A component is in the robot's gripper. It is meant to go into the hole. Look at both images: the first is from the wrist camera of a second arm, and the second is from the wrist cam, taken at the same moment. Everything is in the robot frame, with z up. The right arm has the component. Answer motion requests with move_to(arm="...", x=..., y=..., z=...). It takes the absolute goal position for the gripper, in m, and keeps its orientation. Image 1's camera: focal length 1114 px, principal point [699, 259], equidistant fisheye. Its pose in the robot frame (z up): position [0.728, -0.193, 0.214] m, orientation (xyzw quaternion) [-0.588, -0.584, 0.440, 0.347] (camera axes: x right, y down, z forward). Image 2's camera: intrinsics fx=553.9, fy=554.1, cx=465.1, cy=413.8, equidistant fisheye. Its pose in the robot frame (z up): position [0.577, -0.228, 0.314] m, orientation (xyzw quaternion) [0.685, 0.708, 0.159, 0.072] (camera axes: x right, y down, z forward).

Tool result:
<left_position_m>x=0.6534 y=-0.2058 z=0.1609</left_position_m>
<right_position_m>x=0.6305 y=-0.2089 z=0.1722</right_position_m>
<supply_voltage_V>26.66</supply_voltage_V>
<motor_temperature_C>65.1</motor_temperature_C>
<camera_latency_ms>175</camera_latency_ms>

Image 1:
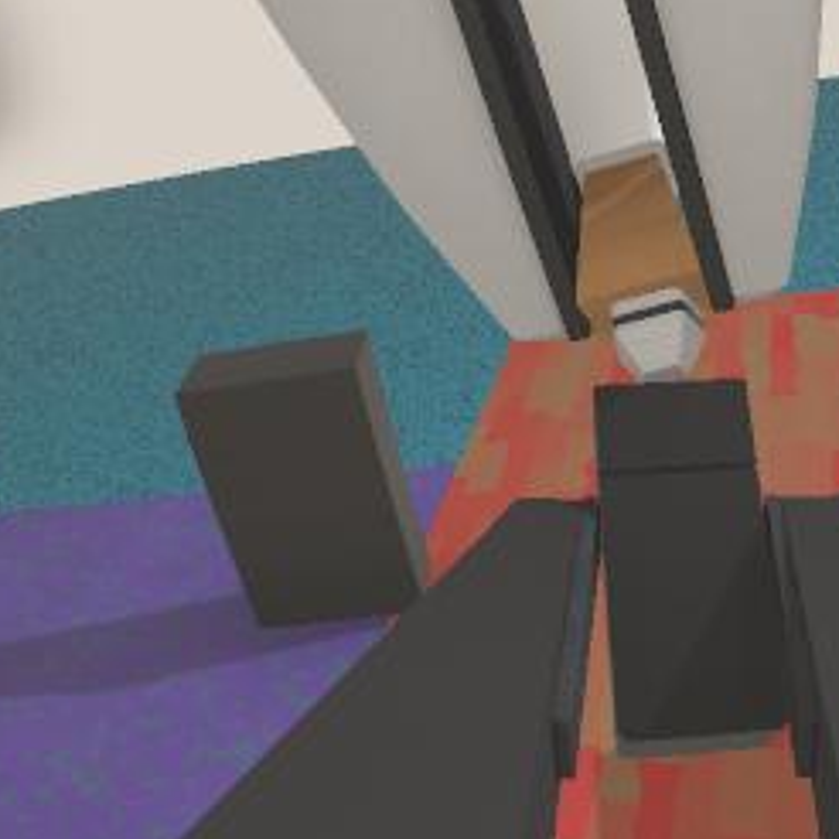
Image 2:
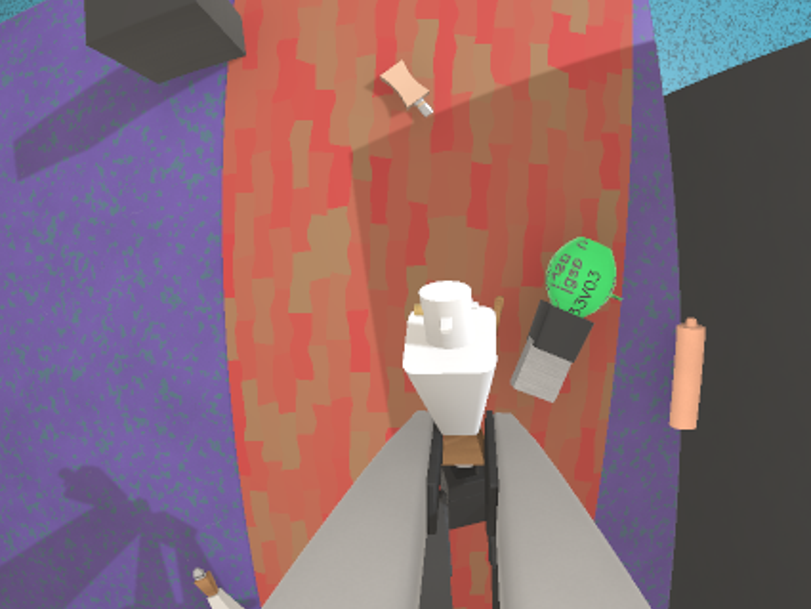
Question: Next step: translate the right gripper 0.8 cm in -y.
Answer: move_to(arm="right", x=0.6305, y=-0.2169, z=0.1722)
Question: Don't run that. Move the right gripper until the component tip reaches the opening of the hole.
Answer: move_to(arm="right", x=0.6330, y=-0.2086, z=0.1705)
